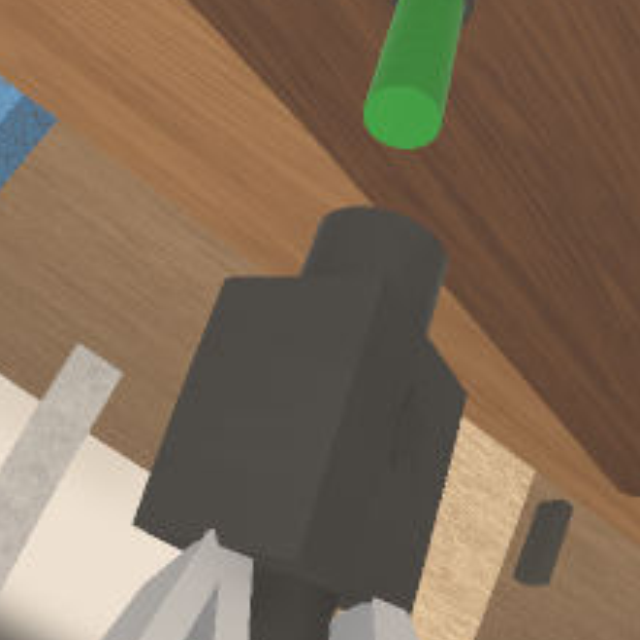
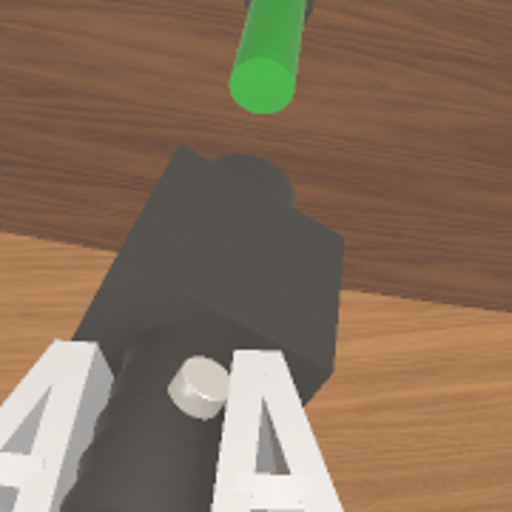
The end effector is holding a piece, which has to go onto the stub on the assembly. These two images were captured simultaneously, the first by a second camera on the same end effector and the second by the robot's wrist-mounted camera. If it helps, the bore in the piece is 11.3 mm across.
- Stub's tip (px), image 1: (402, 118)
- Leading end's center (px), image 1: (382, 246)
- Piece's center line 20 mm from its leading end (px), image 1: (331, 405)
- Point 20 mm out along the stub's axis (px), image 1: (377, 217)
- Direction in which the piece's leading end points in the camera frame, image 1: [0.25, -0.89, 0.39]
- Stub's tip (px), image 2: (261, 86)
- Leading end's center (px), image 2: (243, 201)
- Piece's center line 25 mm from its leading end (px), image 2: (210, 301)
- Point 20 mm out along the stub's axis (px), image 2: (247, 157)
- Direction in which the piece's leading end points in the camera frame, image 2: [0.08, -0.42, 0.90]
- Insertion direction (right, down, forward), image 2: [0.05, -0.60, 0.80]
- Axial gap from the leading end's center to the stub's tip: 27 mm
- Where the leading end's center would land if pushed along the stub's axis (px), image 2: (262, 101)
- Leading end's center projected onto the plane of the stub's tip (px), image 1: (415, 106)

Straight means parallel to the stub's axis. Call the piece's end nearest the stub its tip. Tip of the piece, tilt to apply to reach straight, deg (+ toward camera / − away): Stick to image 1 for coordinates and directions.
-11.3°

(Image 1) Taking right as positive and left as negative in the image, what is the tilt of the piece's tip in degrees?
4.2°

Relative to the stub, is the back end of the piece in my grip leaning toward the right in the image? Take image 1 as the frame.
No

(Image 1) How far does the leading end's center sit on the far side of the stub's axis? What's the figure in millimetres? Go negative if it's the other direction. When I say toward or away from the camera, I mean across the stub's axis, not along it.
-3
